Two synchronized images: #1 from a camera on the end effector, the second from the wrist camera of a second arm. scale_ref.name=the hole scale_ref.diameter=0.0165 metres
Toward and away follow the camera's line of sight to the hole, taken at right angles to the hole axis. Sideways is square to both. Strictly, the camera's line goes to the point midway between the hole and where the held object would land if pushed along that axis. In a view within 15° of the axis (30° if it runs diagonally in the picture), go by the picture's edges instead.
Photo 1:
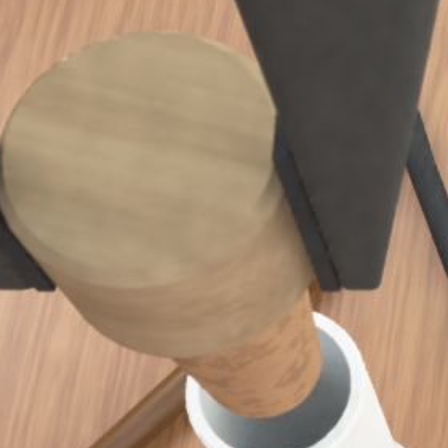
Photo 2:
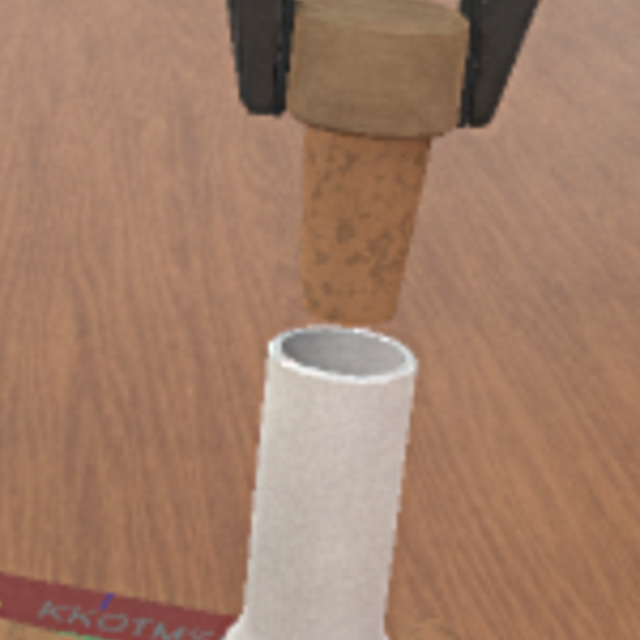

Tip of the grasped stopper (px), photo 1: x=262, y=362
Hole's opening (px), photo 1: x=275, y=386
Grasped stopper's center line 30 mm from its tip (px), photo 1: x=178, y=215
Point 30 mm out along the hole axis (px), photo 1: x=199, y=251
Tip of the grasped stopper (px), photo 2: x=348, y=308
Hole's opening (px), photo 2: x=343, y=351
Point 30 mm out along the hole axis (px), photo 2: x=368, y=131
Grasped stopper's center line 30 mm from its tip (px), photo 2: x=373, y=84
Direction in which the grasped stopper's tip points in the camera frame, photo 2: [-0.12, 0.95, 0.30]
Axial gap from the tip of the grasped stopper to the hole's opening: 6.1 mm
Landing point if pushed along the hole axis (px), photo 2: x=343, y=352
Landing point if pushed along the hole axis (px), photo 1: x=275, y=385
